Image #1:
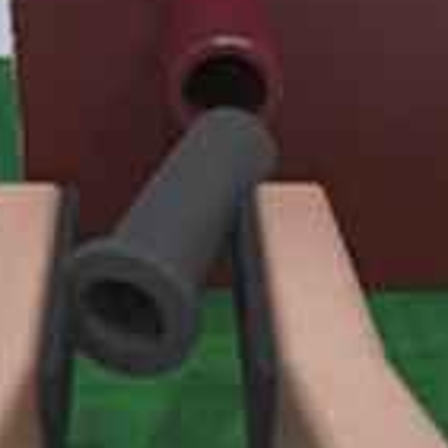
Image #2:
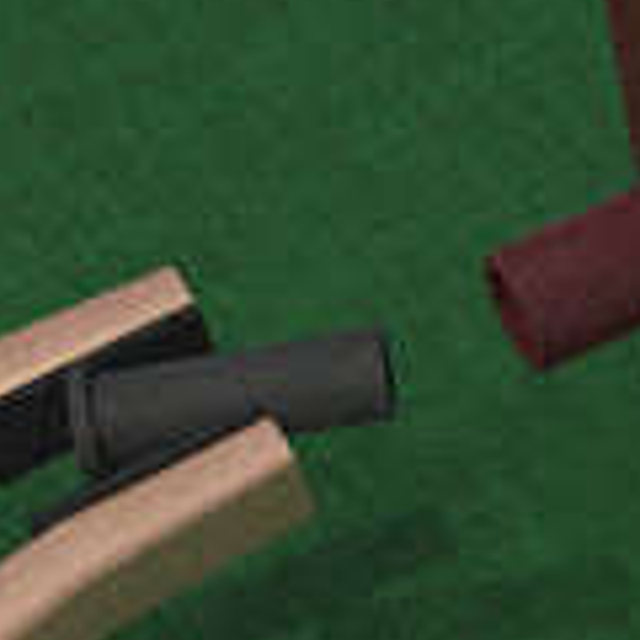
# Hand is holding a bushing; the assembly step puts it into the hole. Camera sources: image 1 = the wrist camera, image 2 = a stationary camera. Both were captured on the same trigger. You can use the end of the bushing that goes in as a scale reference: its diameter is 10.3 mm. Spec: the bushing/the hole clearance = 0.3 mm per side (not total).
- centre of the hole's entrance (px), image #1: [224, 93]
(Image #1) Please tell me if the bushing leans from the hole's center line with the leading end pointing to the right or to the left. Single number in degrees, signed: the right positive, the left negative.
20
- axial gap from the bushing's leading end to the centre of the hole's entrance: 14.9 mm
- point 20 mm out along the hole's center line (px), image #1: [234, 170]
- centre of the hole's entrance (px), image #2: [511, 315]
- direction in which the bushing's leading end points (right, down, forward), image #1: [0.35, -0.51, 0.79]
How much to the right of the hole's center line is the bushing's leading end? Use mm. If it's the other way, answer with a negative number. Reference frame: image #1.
0.0
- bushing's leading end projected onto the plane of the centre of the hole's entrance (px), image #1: [224, 93]
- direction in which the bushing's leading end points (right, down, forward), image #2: [0.98, -0.18, 0.11]
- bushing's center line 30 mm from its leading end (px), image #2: [110, 421]
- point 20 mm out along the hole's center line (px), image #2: [345, 391]
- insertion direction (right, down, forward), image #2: [0.84, -0.42, 0.34]
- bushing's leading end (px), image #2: [388, 371]
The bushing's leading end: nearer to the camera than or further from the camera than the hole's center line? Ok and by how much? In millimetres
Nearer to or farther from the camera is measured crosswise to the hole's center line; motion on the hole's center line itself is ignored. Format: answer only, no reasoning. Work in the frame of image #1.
0.0 mm
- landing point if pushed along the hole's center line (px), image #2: [511, 315]
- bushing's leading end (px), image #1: [231, 149]
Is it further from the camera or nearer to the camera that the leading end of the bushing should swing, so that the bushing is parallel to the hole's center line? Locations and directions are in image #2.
further
